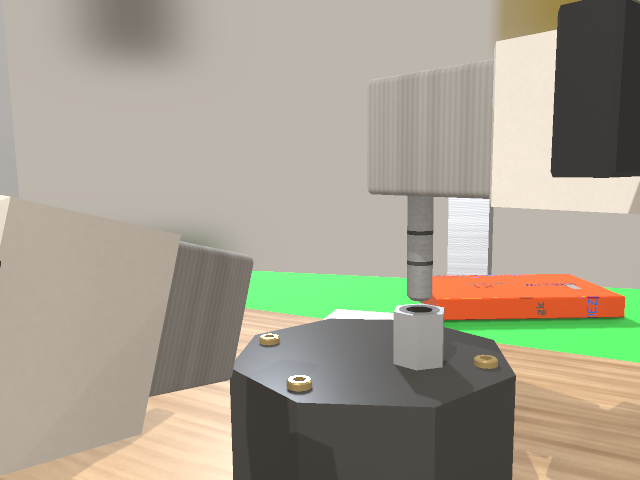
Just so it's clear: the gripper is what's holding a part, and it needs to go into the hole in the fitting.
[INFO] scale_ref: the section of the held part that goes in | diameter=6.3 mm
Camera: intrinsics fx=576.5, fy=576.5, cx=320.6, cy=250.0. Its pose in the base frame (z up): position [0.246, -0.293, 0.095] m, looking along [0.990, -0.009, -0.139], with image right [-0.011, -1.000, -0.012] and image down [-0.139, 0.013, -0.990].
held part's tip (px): (419, 299)
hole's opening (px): (419, 309)
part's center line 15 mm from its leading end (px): (420, 240)
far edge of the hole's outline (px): (419, 306)
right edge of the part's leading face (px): (428, 299)
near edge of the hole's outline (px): (419, 312)
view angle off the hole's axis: 76°
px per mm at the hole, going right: 4.0
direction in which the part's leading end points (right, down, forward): [0.01, 0.99, 0.13]
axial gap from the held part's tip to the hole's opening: 2.6 mm
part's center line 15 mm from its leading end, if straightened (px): (420, 240)
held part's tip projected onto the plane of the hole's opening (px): (419, 309)
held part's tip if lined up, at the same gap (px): (419, 299)
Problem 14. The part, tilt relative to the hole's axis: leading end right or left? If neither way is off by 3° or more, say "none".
none
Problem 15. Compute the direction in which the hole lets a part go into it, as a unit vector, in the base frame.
[0.00, 0.00, -1.00]
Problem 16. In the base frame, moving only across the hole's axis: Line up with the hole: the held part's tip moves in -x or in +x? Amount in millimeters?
0.0 mm
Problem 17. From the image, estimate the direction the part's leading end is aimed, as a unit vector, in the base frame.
[0.00, 0.00, -1.00]
